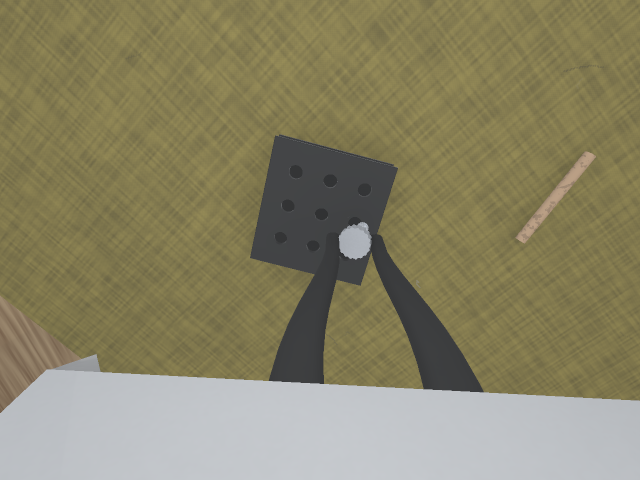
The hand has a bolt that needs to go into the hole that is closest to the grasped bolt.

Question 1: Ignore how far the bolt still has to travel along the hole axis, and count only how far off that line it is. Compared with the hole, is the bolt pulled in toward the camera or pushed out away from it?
Pushed out
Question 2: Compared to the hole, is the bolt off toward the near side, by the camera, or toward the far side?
Toward the far side, 1 mm.
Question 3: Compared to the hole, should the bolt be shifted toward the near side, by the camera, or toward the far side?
Toward the near side, 1 mm.
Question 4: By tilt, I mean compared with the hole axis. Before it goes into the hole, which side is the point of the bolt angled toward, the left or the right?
It's angled toward the right.
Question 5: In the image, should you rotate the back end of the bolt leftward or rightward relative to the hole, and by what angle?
Rightward, 12°
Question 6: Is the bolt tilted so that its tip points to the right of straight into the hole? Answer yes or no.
yes
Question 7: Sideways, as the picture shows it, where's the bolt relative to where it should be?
Too far right
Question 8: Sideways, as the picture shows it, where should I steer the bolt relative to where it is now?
Further left
